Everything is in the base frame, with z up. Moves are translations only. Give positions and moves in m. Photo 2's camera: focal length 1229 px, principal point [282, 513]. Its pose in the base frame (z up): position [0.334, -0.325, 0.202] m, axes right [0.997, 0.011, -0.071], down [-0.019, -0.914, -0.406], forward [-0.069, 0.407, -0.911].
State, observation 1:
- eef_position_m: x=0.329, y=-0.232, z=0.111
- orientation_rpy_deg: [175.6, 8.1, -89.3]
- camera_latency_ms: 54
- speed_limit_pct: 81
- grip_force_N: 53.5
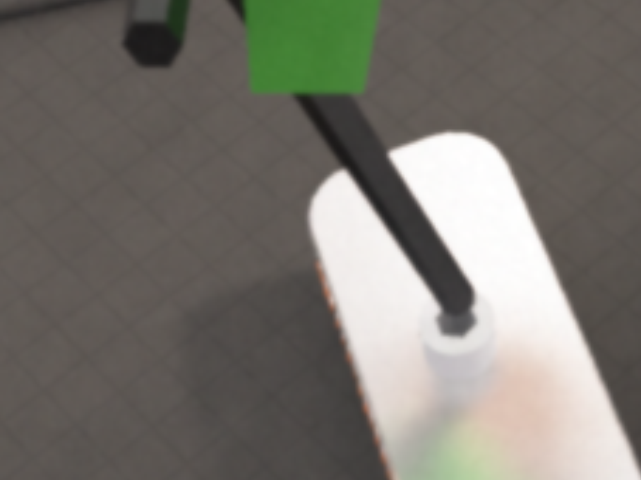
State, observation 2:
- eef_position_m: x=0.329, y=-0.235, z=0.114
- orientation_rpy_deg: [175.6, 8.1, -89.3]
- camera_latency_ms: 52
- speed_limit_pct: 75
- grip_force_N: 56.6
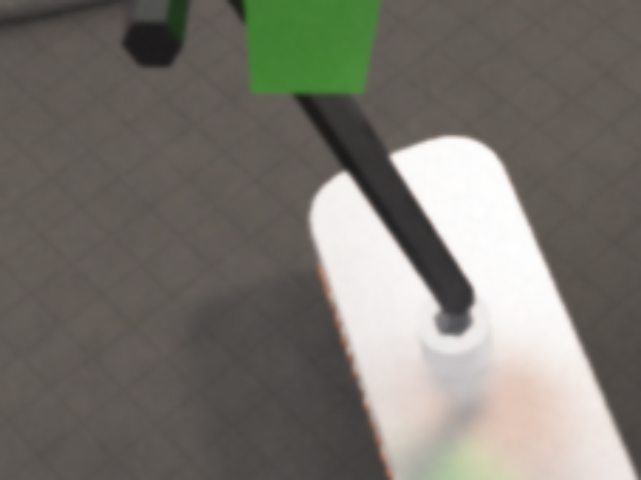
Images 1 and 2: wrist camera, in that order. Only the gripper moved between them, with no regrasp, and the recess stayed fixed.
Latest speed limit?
75%
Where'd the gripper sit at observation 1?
x=0.329, y=-0.232, z=0.111
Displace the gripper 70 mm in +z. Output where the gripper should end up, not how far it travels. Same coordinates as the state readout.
x=0.329, y=-0.235, z=0.184
